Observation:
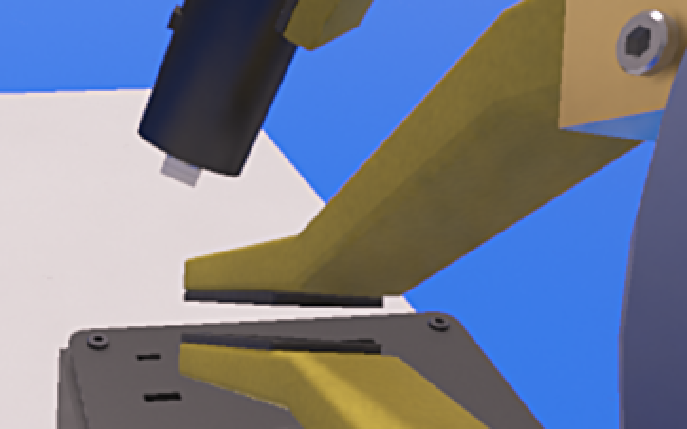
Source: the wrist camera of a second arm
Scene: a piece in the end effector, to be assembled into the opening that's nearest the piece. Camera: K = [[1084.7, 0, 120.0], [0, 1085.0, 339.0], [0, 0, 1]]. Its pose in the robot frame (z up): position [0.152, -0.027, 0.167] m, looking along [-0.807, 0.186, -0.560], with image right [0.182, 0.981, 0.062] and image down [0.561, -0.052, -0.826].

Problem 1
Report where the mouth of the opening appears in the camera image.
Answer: [162, 397]
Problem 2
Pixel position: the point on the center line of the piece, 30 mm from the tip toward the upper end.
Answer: [247, 8]
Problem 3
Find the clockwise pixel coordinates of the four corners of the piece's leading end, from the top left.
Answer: [161, 168], [197, 183], [194, 188], [159, 173]
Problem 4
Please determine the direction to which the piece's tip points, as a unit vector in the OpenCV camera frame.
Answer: [-0.29, 0.69, 0.66]
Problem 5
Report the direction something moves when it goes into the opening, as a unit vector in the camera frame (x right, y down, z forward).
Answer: [-0.06, 0.83, 0.56]
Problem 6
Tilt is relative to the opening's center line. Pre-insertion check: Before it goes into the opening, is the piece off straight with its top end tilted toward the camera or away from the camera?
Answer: Its top end is tilted 8° toward the camera.
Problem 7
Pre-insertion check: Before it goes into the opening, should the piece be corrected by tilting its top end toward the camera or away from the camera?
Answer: Its top end should be tilted 8° away from the camera.
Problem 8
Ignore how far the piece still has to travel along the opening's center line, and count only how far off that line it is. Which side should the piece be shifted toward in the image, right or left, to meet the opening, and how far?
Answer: Right, 1.2 mm
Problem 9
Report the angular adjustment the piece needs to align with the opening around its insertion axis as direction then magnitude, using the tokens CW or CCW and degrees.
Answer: CCW 26
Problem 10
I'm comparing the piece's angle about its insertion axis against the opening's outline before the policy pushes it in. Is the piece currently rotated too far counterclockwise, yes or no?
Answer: No.
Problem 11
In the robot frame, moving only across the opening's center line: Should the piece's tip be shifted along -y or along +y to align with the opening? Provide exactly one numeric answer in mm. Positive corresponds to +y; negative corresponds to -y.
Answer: 1.4
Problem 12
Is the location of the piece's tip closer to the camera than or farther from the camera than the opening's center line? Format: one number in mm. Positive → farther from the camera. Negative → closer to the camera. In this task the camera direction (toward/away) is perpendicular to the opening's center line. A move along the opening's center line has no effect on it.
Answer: -0.7
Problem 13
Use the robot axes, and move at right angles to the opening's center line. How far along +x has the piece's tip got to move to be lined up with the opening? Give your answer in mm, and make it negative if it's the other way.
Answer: -0.4
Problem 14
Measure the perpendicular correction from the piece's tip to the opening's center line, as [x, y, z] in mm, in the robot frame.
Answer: [-0.4, 1.4, 0.0]
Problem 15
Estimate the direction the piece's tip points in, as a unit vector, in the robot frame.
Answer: [-0.20, -0.19, -0.96]
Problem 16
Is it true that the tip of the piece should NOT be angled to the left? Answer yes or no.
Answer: yes
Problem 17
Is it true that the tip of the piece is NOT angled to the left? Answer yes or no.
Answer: no
